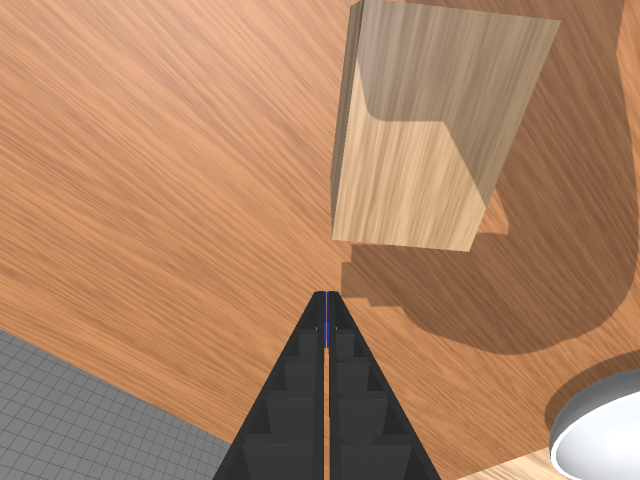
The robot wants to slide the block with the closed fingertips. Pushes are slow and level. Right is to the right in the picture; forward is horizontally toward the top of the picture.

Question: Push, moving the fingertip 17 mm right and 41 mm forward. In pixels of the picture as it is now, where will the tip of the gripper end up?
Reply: [379, 209]

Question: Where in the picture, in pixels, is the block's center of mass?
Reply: [407, 124]

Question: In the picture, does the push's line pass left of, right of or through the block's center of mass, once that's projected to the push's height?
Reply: Through it

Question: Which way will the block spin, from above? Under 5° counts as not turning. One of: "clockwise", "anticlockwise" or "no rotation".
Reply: no rotation
